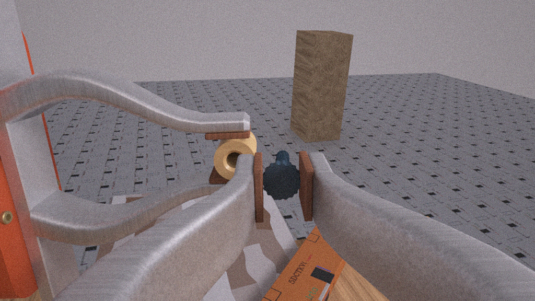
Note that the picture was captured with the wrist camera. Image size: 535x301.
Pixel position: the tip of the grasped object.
(282, 156)

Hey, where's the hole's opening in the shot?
(234, 161)

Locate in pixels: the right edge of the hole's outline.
(243, 161)

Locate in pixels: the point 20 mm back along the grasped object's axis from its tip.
(281, 176)

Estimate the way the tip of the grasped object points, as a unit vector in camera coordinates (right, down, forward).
[0.06, -0.31, 0.95]

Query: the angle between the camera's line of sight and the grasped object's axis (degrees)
19°

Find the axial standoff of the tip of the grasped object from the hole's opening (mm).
1.2 mm

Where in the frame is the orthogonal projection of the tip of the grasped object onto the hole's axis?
(234, 162)

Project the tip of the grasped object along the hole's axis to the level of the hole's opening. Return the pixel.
(282, 155)

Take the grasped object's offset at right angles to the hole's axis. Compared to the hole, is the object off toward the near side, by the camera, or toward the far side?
Toward the near side, 3.2 mm.

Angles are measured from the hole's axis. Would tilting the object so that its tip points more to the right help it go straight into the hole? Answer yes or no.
no

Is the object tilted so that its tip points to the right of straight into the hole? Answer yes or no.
yes

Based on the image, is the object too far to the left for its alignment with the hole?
No

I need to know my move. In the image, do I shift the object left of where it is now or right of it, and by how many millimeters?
Left of it, 17.9 mm
